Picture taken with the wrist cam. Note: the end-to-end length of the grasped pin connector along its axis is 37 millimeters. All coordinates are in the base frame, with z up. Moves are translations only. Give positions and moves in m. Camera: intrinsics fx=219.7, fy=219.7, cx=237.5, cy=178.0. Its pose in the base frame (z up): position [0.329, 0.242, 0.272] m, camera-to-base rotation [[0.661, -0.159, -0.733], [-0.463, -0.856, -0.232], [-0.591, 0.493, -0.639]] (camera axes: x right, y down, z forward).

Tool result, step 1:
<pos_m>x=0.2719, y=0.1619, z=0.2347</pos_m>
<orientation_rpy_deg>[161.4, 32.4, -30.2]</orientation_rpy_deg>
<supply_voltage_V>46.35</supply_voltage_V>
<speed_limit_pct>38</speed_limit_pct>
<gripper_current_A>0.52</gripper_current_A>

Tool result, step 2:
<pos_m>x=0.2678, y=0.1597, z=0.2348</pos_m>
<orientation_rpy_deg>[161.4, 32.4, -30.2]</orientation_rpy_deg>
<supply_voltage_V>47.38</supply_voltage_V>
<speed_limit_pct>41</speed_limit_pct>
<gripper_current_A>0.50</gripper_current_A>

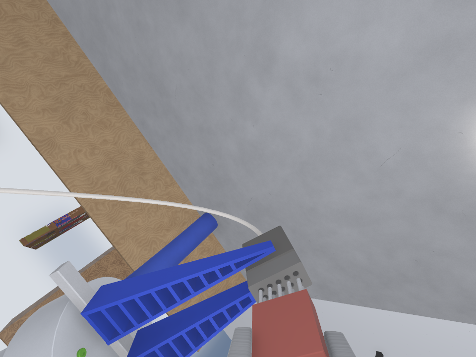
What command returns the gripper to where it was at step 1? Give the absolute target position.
x=0.2719, y=0.1619, z=0.2347
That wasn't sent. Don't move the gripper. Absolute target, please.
x=0.2678, y=0.1597, z=0.2348
